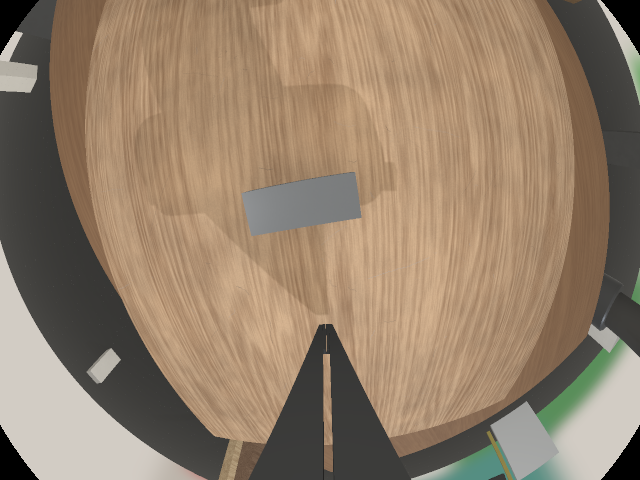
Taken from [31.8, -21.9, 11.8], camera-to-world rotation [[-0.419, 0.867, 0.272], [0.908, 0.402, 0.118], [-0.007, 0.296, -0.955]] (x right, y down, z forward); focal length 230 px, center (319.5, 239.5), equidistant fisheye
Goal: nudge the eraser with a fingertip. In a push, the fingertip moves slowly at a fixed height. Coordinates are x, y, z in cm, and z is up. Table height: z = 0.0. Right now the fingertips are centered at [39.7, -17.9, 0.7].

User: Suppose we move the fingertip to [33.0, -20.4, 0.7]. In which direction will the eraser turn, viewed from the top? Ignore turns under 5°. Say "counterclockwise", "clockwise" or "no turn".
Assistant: counterclockwise

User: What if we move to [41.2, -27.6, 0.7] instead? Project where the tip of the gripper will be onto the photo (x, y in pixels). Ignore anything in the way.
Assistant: [176, 281]
